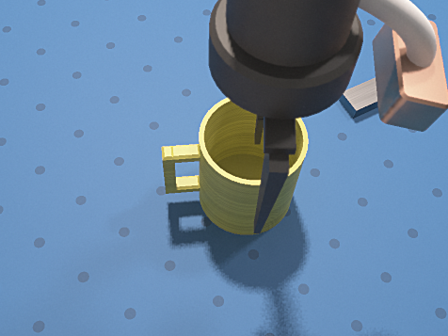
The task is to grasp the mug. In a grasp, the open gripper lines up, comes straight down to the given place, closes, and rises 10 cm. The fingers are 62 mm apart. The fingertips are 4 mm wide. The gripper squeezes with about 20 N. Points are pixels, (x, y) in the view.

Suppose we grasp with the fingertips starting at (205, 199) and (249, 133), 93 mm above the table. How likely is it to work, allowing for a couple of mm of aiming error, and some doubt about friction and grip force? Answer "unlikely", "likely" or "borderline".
unlikely
